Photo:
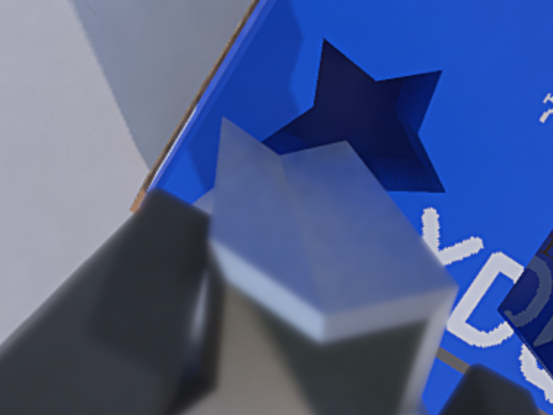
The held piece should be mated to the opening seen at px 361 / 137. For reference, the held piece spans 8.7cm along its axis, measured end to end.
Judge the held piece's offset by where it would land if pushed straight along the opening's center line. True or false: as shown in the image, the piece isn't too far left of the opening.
False
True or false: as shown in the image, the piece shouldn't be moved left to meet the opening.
True
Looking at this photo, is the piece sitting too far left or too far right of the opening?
It's sitting too far left.
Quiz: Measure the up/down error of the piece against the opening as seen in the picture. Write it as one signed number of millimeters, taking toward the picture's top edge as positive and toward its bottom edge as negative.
-7.3 mm
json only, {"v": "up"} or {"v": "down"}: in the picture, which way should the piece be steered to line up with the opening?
{"v": "up"}
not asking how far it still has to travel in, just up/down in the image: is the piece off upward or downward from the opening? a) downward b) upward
a
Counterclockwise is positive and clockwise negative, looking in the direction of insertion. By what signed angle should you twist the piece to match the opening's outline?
-3°
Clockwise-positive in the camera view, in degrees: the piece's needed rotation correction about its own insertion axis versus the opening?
3°
